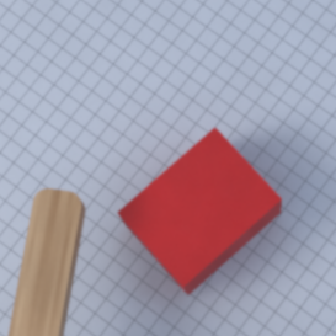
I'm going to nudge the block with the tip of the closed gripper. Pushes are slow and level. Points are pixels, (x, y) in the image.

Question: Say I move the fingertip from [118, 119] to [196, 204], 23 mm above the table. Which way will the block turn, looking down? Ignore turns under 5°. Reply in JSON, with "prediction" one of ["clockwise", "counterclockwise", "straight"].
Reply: {"prediction": "straight"}
